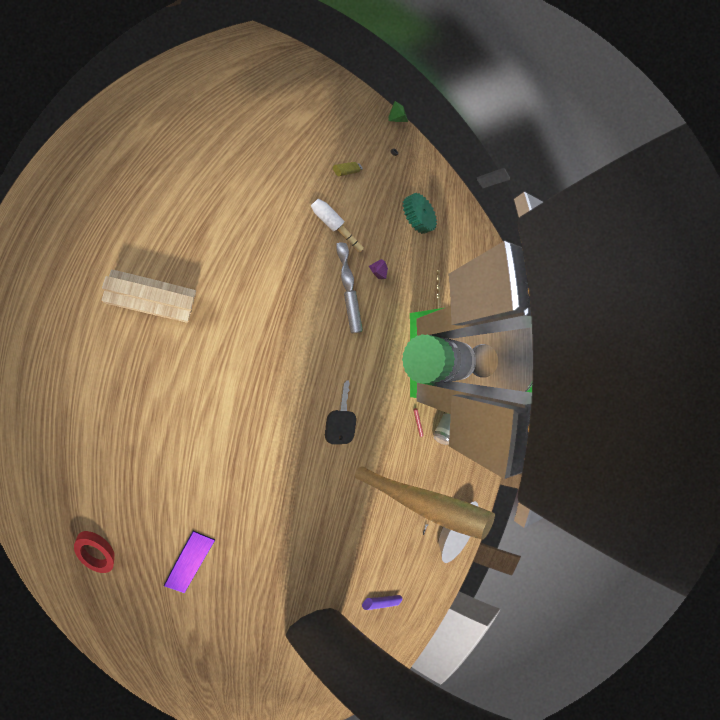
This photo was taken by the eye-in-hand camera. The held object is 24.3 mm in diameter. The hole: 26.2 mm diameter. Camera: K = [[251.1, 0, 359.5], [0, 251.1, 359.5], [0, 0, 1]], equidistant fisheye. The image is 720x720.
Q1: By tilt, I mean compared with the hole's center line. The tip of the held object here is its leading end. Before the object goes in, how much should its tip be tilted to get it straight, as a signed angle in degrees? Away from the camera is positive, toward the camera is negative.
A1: -8°
